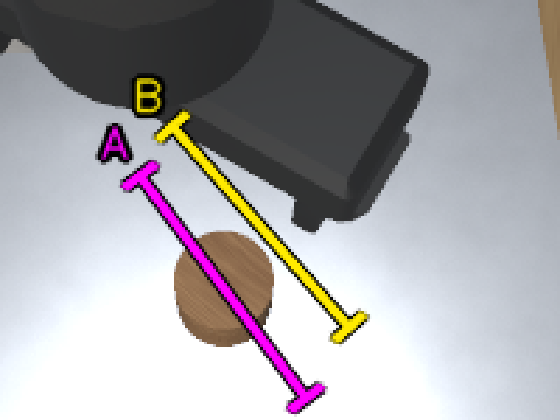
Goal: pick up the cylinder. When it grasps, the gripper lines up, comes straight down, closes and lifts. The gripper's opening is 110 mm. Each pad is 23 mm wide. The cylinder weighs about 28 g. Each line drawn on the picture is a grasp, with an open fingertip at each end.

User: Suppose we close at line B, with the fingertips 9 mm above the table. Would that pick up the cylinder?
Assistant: No
